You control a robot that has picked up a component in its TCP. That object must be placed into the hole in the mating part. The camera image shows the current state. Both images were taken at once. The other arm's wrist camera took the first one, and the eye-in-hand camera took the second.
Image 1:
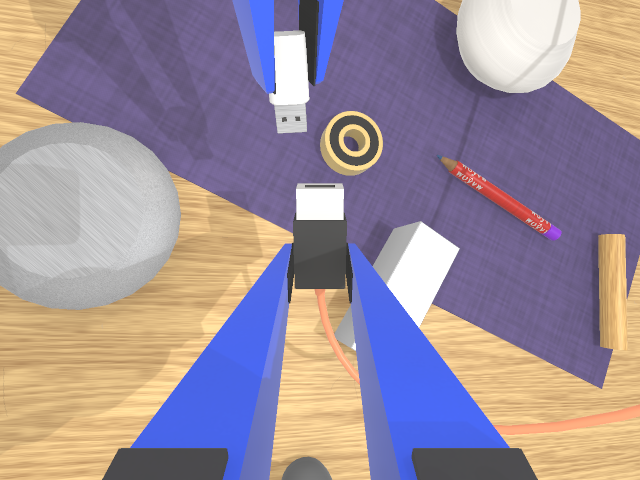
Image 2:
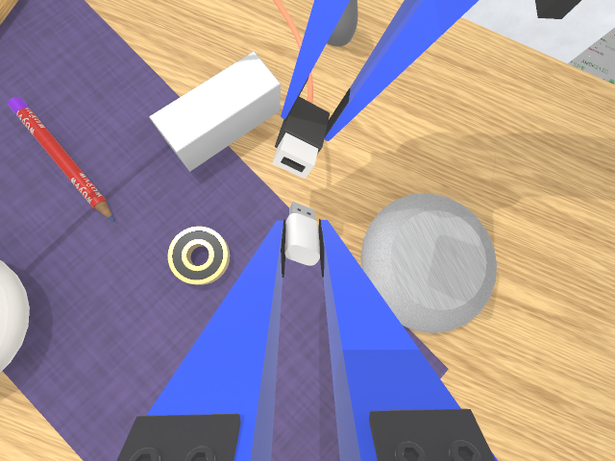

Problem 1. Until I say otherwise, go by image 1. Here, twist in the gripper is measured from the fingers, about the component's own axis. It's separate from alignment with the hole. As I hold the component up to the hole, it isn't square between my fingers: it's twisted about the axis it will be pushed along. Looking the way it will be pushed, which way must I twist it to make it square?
Counterclockwise
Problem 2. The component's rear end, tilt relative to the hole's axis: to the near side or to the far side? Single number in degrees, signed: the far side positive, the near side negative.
-19.6
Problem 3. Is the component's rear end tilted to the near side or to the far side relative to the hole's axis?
Near side
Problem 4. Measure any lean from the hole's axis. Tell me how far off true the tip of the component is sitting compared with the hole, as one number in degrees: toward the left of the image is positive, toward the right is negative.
-3.1°
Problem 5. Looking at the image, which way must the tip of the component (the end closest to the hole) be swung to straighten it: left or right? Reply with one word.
left
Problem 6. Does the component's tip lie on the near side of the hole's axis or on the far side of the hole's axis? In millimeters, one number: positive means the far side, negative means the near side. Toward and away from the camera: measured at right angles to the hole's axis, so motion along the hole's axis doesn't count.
+3.4
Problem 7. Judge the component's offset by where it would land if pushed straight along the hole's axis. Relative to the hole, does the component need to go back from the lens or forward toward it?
Forward toward the lens, 3.4 mm.
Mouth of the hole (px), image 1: [319, 186]
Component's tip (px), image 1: [292, 130]
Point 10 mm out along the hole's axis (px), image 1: [319, 162]
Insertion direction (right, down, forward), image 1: [0.00, 0.94, 0.33]
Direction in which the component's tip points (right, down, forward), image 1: [0.04, 0.77, 0.63]
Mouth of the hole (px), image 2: [293, 164]
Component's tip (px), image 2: [302, 208]
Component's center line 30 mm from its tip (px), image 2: [302, 247]
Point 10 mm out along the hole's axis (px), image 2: [289, 178]
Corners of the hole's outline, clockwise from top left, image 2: [284, 156], [305, 166], [301, 172], [280, 162]
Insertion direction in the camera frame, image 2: [0.17, -0.80, 0.57]
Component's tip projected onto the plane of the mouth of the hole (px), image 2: [309, 176]
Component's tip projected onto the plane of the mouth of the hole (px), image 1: [293, 184]
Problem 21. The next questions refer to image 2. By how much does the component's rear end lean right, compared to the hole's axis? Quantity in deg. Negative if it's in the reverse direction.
+7.3
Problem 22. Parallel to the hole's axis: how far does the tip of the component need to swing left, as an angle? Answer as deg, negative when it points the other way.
-7.3
